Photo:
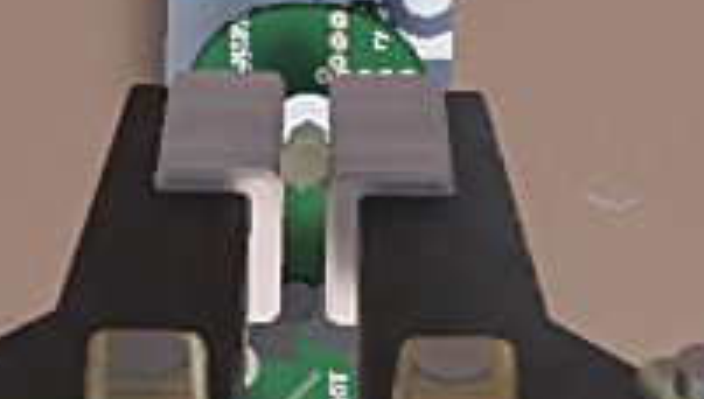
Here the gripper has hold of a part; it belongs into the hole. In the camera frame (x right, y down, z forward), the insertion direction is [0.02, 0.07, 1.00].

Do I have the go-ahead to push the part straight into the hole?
Yes. It's lined up and straight, so guide it straight in.

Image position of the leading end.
(305, 143)

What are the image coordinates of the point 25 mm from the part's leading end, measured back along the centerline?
(305, 150)

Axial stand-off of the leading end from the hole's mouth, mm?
Can't tell exactly from nearly end-on: roughly 1 to 25 mm. A look from the side would help.

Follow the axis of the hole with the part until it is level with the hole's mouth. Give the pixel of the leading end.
(306, 140)

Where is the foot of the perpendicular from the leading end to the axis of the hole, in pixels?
(307, 142)
